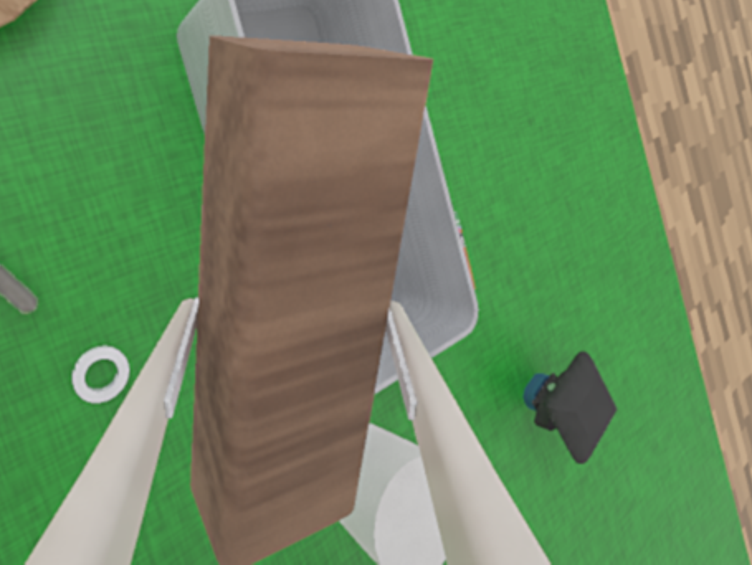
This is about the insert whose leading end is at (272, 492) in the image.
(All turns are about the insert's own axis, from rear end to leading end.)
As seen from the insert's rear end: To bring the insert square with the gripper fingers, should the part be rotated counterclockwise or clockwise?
Clockwise
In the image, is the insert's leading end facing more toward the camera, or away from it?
Away
